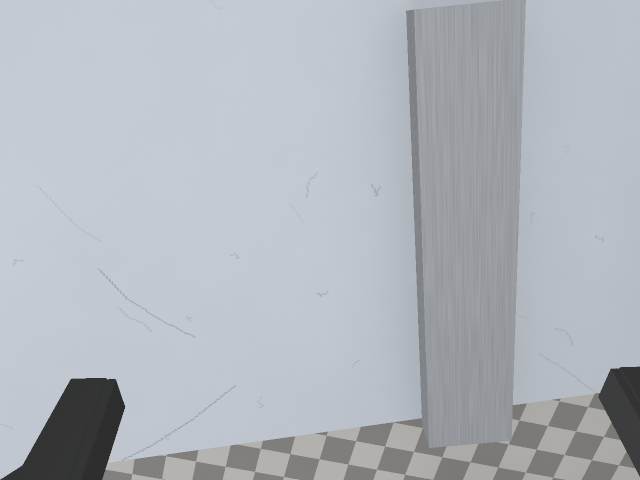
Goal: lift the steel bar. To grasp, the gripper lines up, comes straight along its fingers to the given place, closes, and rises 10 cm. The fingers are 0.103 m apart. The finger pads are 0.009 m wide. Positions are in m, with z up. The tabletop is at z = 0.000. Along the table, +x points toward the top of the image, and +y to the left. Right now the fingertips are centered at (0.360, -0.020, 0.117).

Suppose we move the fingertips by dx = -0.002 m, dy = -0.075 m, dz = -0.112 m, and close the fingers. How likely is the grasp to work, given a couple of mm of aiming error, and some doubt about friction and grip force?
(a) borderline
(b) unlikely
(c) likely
c
